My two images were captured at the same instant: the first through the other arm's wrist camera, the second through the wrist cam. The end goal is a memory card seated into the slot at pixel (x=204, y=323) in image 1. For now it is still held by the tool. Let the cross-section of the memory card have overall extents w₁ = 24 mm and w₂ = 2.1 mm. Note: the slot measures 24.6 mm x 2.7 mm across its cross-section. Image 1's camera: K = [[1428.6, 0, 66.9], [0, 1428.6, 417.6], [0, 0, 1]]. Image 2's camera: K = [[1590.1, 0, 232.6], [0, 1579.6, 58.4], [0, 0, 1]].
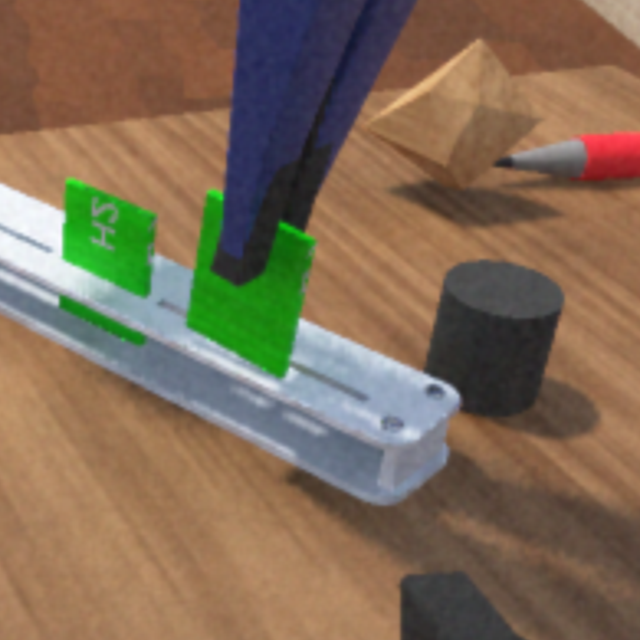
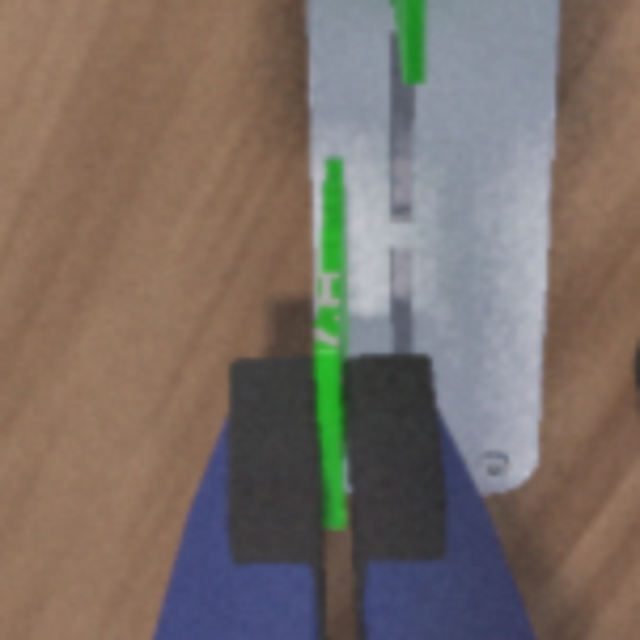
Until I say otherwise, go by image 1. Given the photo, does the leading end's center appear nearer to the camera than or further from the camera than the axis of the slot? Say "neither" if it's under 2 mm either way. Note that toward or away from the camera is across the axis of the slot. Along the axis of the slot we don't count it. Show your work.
Image 1: leading end at [235, 351], slot at [204, 323]
Image 2: leading end at [337, 241], slot at [402, 130]
Let g be the gap along the axis, d the offset away from image 1's camera, and s the offset to the right in image 1
s ≈ 6.9 mm
In image 1 it looks -4.9 mm out along the axis: 0.86 g + 0.5 d - 0.01 s = -4.9
In image 2 it looks -9.0 mm across the axis (right is positive): 0.89 d + 0.45 s = -9.0
Solving: g = 2.3 mm, d = -13.6 mm
So: nearer
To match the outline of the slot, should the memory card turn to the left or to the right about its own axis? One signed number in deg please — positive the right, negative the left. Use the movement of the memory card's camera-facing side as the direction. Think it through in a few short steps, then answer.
Across its leading end, its midline runs from [188, 325] to [283, 378]
Matched to the slot, that would run from [188, 324] to [283, 378]
So it's rolled about 1° to the right
So: -1
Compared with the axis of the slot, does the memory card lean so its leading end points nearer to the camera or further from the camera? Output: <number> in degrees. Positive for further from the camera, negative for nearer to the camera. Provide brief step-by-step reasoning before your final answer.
If it were straight, the memory card would be seen about 59° from end-on
It's seen about 54° from end-on
Its tail end leans 59 - 54 = 5° nearer to the camera, so its leading end points further from the camera
So: 5
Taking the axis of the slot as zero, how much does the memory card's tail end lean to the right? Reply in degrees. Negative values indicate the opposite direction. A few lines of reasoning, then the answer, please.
Leading end at [235, 351]
10 mm back along its center line: [242, 310]
If it were straight, that would be at [240, 308]
The difference has a component of 2.1 px to the right
At about 5.11 px/mm, that's 2.1 / 5.11 = 0.4 mm
Its tail end leans asin(0.4 / 10) = 2° that way, so its leading end points to the left
So: 2
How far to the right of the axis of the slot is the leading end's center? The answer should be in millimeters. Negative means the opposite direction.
6.9
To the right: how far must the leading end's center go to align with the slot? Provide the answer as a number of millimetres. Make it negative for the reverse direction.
-6.9
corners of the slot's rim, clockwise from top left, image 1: [155, 304], [163, 299], [256, 343], [248, 347]
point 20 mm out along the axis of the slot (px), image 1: [215, 238]
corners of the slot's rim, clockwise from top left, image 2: [389, 32], [414, 31], [413, 222], [390, 222]
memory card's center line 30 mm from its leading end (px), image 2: [331, 429]
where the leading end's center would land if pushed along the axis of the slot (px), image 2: [336, 230]
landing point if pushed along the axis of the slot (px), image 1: [233, 360]
